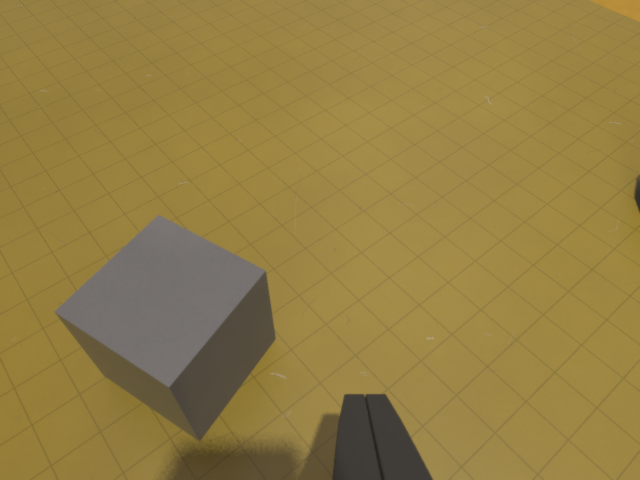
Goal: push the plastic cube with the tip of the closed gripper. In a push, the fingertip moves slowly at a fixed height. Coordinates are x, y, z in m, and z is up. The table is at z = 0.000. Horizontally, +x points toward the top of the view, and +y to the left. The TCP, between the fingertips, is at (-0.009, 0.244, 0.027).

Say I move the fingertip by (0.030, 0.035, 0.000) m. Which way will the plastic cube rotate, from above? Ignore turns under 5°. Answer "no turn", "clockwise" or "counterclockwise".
counterclockwise

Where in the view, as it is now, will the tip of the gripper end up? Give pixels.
(225, 311)

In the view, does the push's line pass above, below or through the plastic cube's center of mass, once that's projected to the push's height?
Above it
